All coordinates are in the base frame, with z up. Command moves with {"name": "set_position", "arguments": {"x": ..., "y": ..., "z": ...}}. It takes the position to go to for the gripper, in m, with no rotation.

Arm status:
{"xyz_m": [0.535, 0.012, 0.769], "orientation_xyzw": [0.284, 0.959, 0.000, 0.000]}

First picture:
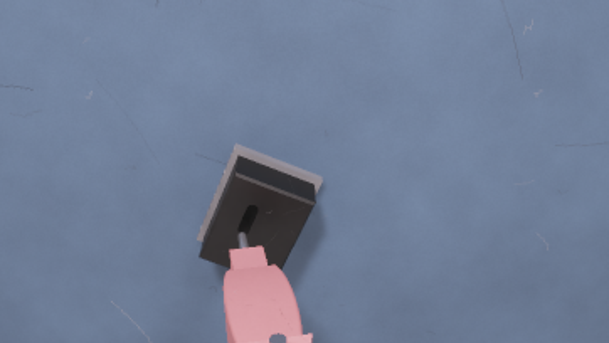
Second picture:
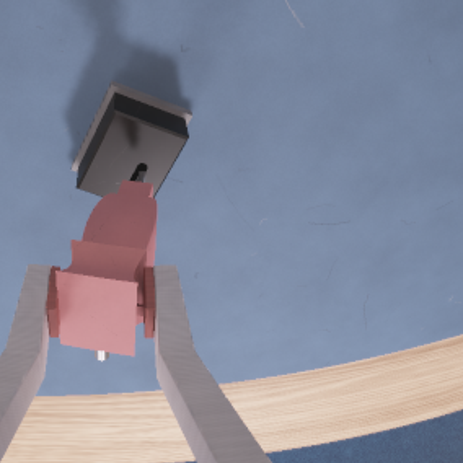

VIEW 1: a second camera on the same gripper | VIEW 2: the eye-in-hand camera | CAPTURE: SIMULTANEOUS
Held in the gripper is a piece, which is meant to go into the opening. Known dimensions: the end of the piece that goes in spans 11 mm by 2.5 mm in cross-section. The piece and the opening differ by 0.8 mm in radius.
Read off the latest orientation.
[0.284, 0.959, 0.000, 0.000]
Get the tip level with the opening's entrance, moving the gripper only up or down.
{"name": "set_position", "arguments": {"x": 0.535, "y": 0.012, "z": 0.759}}
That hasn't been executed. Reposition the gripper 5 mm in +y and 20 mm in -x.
{"name": "set_position", "arguments": {"x": 0.515, "y": 0.017, "z": 0.769}}
